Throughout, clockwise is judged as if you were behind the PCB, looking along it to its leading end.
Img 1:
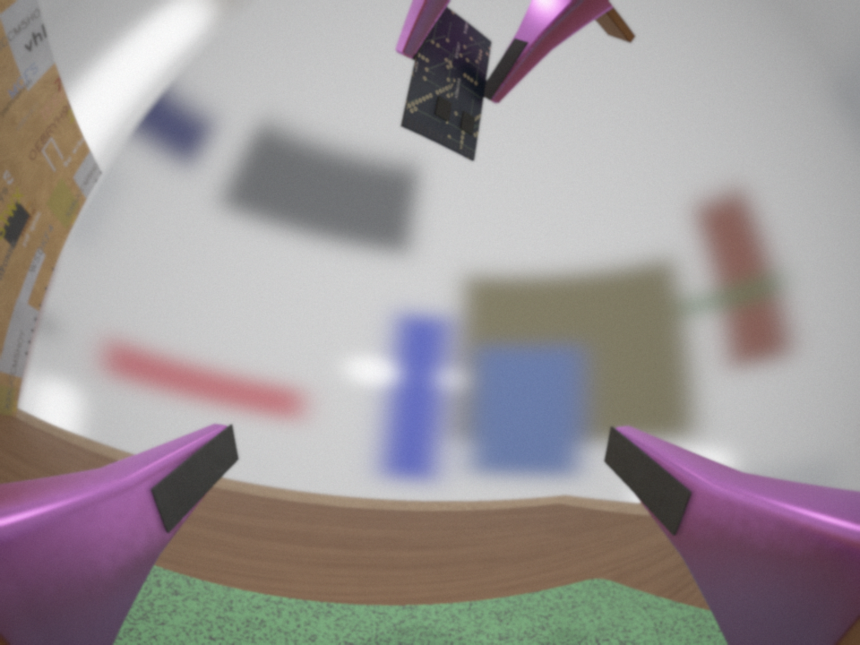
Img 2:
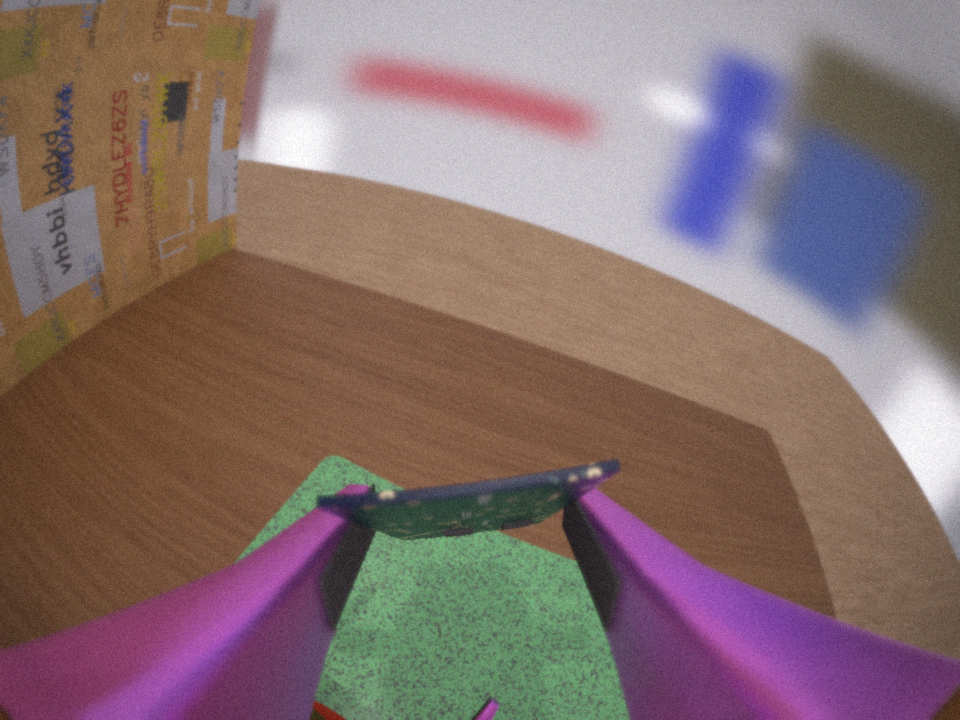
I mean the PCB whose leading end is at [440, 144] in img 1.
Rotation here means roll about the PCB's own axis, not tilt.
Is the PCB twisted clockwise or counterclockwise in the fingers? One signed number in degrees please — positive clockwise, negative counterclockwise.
-8
